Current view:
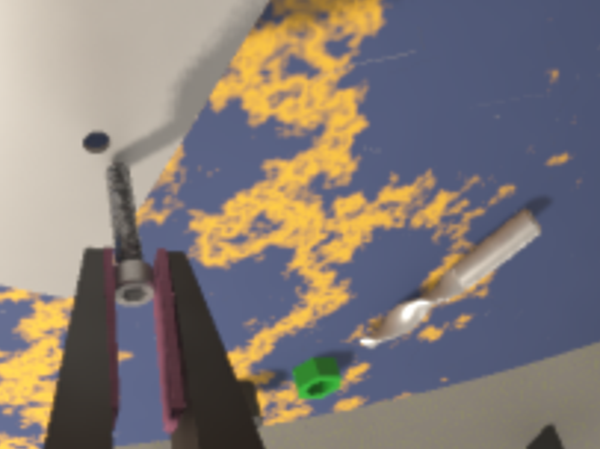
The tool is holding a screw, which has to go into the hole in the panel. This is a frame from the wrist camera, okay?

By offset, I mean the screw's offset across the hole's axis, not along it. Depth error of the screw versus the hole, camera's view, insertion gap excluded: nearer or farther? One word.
farther

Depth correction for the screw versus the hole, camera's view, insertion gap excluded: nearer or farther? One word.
nearer

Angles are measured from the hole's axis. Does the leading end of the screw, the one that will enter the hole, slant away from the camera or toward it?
toward

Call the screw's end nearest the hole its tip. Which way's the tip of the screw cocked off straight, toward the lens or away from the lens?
Toward

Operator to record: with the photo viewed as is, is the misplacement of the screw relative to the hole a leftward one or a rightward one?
Rightward

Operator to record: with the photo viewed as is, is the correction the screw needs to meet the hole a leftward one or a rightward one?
Leftward

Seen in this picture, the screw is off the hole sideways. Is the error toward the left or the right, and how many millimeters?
Toward the right, 4 mm
